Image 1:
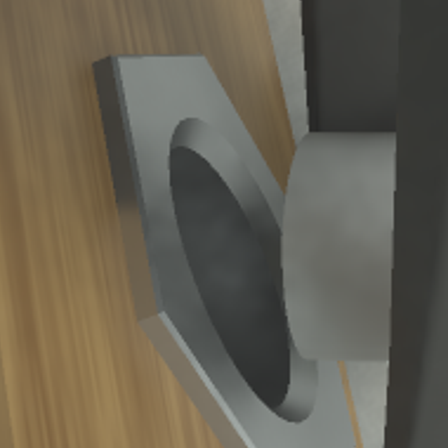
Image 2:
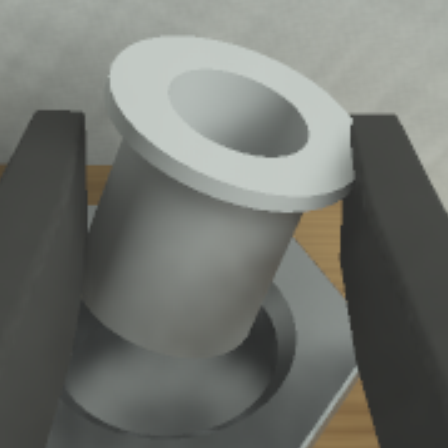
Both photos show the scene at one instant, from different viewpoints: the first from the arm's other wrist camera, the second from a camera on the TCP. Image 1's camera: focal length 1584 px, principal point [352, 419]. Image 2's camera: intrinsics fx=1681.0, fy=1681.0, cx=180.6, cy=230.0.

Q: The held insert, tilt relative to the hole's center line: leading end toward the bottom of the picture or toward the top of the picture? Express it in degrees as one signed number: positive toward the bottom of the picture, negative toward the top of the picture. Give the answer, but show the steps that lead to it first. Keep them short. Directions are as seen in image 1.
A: Leading end at [311, 246]
10 mm back along its center line: [419, 248]
If it were straight, that would be at [412, 208]
The difference has a component of 40.2 px toward the bottom of the picture
At about 11.21 px/mm, that's 40.2 / 11.21 = 3.6 mm
Its rear end leans asin(3.6 / 10) = 21° that way, so its leading end points toward the top of the picture
So: -21
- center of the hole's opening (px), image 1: [248, 270]
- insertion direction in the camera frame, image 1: [-0.91, 0.31, 0.28]
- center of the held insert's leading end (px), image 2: [164, 294]
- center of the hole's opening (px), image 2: [166, 334]
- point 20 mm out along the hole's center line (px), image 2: [164, 210]
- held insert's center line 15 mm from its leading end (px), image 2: [207, 188]
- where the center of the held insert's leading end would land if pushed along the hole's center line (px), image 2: [164, 331]
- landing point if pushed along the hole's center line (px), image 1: [250, 270]
